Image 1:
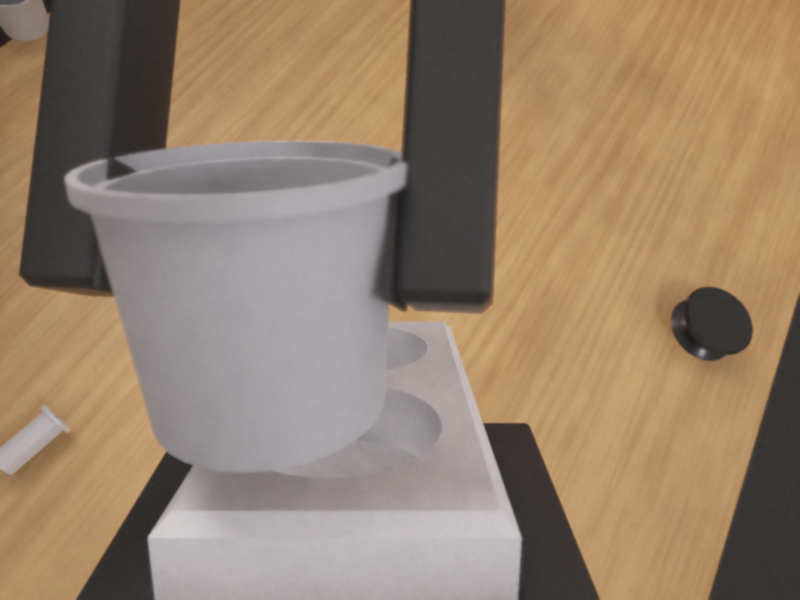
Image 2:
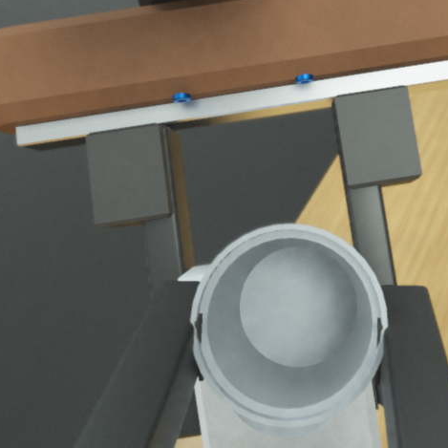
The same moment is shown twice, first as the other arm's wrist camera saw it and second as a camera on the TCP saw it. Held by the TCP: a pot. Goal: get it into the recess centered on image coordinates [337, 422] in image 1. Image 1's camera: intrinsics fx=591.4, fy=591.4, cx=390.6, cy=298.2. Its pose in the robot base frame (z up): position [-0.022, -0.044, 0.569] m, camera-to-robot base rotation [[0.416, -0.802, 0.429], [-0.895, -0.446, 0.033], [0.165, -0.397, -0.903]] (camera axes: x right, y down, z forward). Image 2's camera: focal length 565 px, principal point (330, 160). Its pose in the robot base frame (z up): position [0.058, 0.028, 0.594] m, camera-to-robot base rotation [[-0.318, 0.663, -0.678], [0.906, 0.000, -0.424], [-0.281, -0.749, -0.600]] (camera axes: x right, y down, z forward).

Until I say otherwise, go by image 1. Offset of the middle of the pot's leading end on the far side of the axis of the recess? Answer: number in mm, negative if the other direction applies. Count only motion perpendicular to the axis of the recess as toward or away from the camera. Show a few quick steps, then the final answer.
Image 1: leading end at (271, 398), recess at (337, 422)
Image 2: leading end at (298, 305), recess at (287, 370)
Let g be the gap along the axis, d the offset away from image 1's camera, and s the offset to the right in image 1
s ≈ -9.2 mm
In image 1 it looks 3.3 mm out along the axis: 0.9 g + 0.43 d + 0.02 s = 3.3
In image 2 it looks -14.2 mm out along the axis: 0.35 g + 0.82 d + 0.45 s = -14.2
Solving: g = 12.2 mm, d = -17.5 mm
Answer: -17.5
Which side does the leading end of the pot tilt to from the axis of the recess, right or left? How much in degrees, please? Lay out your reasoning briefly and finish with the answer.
Leading end at (271, 398)
20 mm back along its center line: (255, 247)
If it were straight, that would be at (263, 242)
The difference has a component of 7.0 px left
At about 8.77 px/mm, that's 7.0 / 8.77 = 0.8 mm
Its rear end leans asin(0.8 / 20) = 2° that way, so its leading end points right
Answer: Right, 2°
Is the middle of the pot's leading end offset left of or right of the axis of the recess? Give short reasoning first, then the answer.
Leading end at (271, 398), recess at (337, 422)
Gap along the axis ≈ 12.3 mm
Pushed straight in, it lands at (276, 485)
Its miss has a component of 63.0 px left
Scale that way ≈ 6.86 px/mm
Offset = 63.0 / 6.86 = 9.2 mm
Answer: Left
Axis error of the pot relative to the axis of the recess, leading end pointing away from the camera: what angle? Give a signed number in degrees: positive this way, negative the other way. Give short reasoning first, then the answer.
If it were straight, the pot would be seen about 67° from end-on
It's seen about 59° from end-on
Its rear end leans 67 - 59 = 8° toward the camera, so its leading end points away from the camera
Answer: 8
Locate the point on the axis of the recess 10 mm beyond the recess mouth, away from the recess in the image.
(336, 364)
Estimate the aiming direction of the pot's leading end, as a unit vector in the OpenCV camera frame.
[0.02, 0.93, 0.38]
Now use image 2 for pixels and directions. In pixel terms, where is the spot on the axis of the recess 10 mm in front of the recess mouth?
(284, 386)
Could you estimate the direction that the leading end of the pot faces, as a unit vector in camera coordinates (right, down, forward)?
[0.00, 0.15, 0.99]
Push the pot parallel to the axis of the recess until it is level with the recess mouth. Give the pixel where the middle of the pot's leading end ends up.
(301, 292)
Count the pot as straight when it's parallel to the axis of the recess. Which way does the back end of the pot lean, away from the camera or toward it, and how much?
Toward the camera, 8 degrees.
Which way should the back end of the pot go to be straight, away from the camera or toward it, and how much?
Away from the camera, 8 degrees.
